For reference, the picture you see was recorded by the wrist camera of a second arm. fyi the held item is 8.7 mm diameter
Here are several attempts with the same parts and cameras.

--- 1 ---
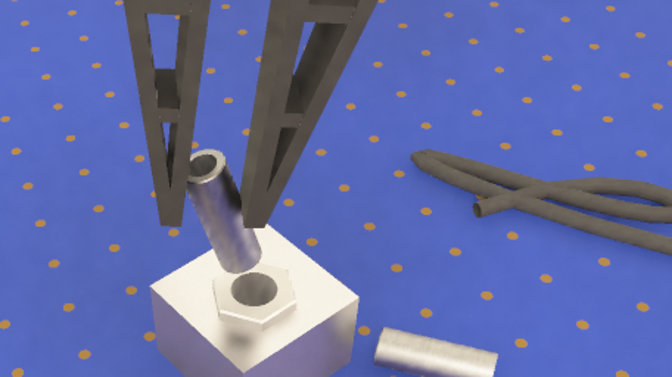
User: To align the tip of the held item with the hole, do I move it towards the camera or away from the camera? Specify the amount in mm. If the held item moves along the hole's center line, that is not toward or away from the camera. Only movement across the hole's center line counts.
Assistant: 0.3 mm towards
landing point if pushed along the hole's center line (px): [241, 288]
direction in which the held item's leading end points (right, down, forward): [0.32, 0.55, 0.77]
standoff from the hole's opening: 8.9 mm

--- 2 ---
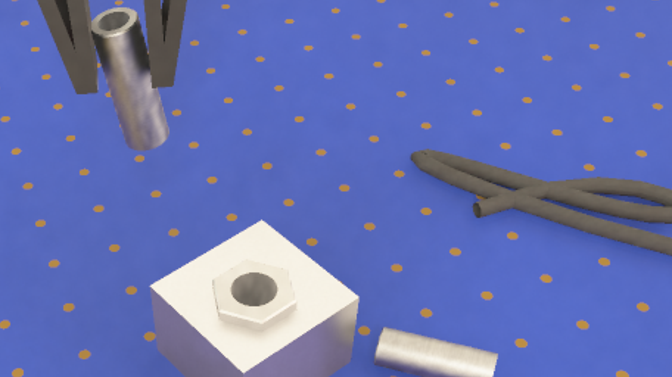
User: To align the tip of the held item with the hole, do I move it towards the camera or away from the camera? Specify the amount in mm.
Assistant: 15.6 mm towards
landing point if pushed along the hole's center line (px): [158, 241]
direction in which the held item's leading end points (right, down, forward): [0.20, 0.60, 0.78]
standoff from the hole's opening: 27.7 mm

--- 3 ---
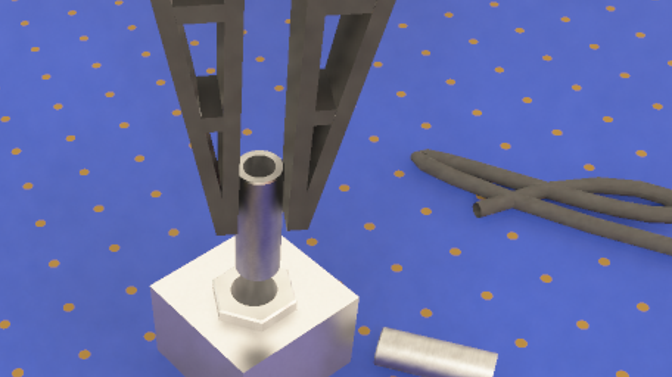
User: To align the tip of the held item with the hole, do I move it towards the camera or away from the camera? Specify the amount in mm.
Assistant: 4.1 mm away
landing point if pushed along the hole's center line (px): [257, 304]
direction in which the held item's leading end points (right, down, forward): [0.04, 0.58, 0.82]
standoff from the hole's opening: 11.3 mm
